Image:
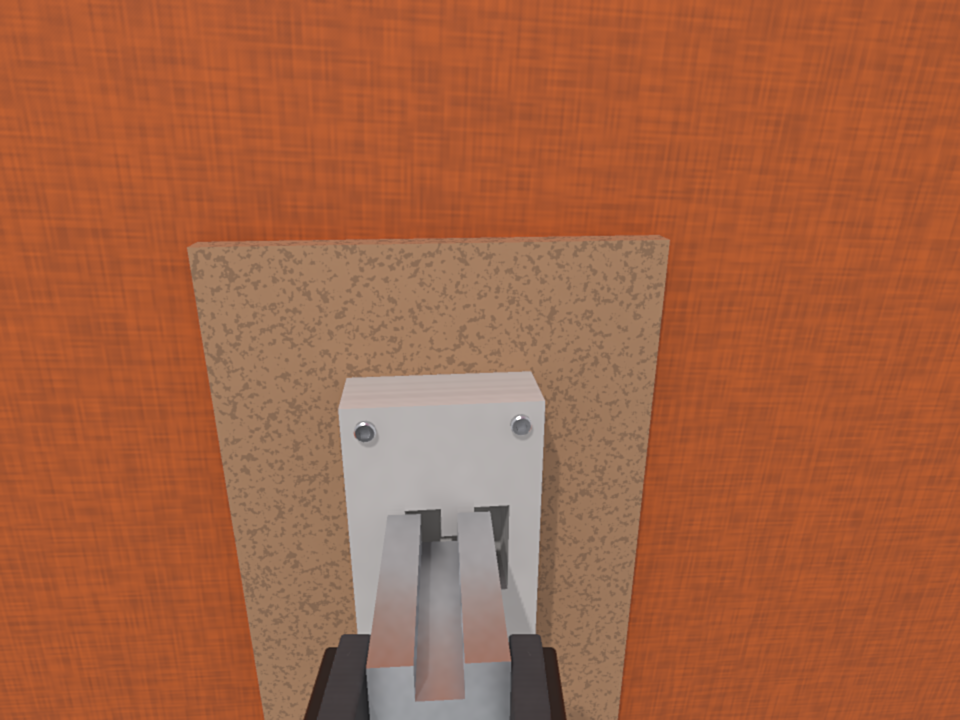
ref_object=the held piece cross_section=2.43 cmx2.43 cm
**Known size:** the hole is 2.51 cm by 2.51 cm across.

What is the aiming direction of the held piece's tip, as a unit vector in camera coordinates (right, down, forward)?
[-0.06, -0.33, 0.94]

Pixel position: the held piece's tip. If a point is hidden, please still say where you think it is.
[440, 556]

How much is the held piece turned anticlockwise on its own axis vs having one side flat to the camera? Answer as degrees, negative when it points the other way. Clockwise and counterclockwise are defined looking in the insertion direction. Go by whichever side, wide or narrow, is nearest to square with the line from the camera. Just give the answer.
1

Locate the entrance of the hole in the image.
[458, 551]

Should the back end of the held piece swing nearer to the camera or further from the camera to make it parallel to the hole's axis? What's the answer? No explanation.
further

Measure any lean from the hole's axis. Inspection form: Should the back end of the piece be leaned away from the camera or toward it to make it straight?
The back end should be leaned 2° away from the camera.

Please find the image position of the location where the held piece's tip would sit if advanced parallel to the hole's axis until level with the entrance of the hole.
[439, 553]

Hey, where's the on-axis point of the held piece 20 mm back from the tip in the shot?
[440, 615]

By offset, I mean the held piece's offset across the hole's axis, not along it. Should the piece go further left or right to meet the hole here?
right

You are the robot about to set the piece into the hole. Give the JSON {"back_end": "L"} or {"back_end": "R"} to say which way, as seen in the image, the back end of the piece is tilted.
{"back_end": "L"}
